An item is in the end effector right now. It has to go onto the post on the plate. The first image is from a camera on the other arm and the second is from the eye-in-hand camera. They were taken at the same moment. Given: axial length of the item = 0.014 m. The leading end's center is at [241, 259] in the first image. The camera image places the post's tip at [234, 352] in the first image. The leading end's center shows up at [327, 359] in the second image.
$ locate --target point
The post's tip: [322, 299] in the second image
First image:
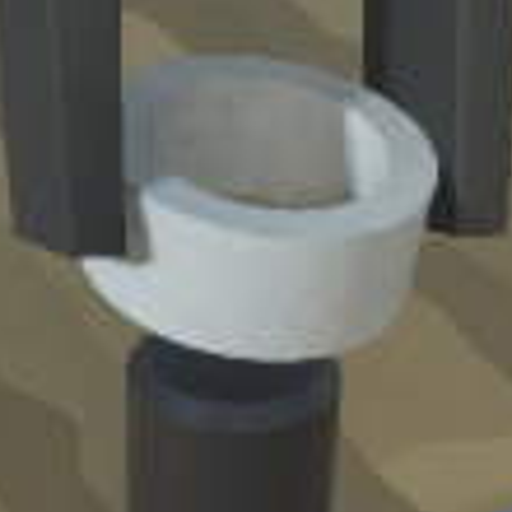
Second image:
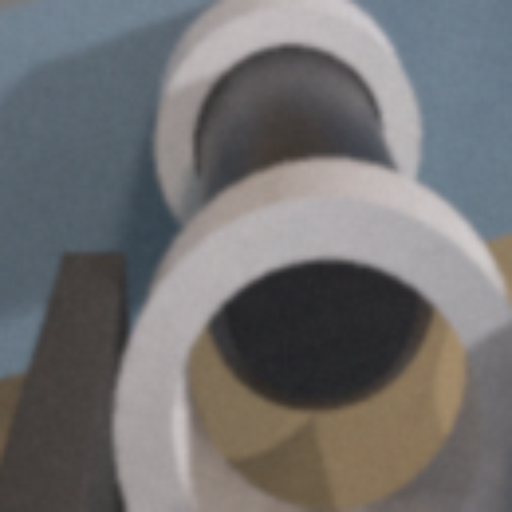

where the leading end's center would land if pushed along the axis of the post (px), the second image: [317, 306]
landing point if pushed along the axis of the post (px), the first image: [237, 348]
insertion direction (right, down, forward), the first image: [0.01, 0.85, 0.52]
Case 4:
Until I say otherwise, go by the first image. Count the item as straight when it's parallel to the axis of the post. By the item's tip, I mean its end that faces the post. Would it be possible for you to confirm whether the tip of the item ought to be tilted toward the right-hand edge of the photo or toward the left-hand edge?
It ought to be tilted toward the right-hand edge.
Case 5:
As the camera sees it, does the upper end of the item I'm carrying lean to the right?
Yes
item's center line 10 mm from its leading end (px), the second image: [327, 402]
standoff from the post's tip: 11 mm
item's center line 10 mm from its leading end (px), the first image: [258, 177]
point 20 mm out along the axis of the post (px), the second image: [344, 402]
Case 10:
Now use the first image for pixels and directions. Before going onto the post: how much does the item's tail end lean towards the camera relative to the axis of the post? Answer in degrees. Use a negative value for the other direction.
4
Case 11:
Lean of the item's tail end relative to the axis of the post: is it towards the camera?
yes
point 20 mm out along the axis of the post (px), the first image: [243, 183]
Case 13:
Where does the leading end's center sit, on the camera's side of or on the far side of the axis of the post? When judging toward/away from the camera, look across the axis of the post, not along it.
far side
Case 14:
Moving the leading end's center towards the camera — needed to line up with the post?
yes
